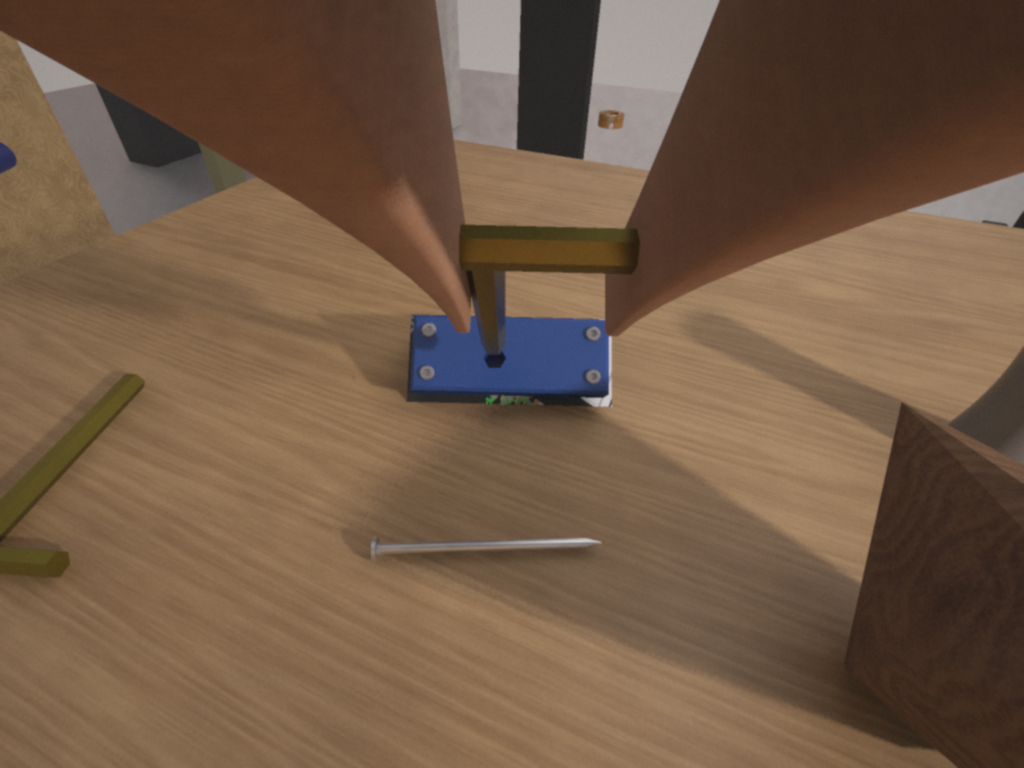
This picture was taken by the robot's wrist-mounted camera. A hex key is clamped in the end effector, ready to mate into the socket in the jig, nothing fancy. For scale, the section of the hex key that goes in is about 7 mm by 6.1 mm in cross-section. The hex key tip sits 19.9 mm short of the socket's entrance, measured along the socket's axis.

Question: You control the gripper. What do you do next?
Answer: It's lined up and straight, so slide it straight in.
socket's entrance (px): (494, 358)
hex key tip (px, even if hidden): (493, 344)
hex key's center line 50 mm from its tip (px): (487, 286)
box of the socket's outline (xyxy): [483, 348, 505, 368]
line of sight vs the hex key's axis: 13°
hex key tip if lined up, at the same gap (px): (493, 344)
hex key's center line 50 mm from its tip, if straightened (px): (487, 287)
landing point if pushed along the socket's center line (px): (494, 357)
